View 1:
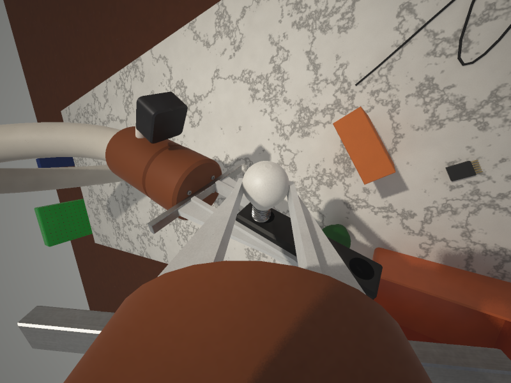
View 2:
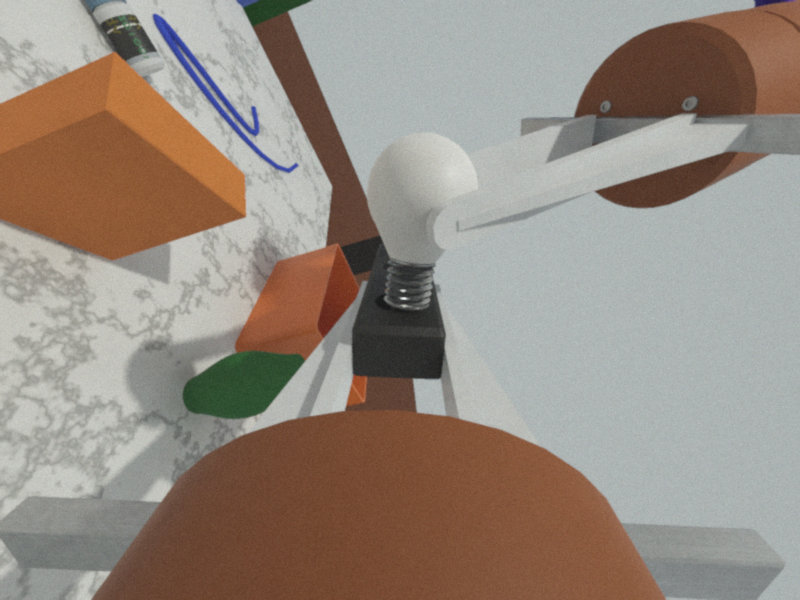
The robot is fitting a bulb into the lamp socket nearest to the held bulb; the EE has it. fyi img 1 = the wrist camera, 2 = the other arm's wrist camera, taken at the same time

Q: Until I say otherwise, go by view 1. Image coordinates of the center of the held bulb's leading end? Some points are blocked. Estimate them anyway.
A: [260, 215]
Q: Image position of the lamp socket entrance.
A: [264, 215]
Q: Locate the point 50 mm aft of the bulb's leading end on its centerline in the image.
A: [267, 172]
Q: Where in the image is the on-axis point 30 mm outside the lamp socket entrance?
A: [268, 189]
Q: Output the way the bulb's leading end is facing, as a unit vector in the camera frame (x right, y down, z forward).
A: [-0.08, 0.70, 0.71]
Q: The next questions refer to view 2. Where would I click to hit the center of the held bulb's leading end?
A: [406, 302]
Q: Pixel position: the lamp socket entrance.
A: [398, 301]
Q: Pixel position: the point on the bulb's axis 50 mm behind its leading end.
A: [427, 154]
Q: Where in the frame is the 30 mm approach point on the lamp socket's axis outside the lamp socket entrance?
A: [402, 220]
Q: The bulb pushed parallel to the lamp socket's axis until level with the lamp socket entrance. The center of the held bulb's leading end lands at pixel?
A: [406, 304]
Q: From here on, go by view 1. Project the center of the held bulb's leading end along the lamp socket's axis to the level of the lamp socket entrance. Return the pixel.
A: [260, 216]
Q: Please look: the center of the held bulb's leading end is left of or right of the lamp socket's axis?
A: left
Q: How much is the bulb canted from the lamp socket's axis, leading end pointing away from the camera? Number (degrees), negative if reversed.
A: 6
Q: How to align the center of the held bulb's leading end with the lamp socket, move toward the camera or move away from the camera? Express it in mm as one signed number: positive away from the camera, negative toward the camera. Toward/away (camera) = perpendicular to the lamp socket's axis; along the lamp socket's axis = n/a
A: 1
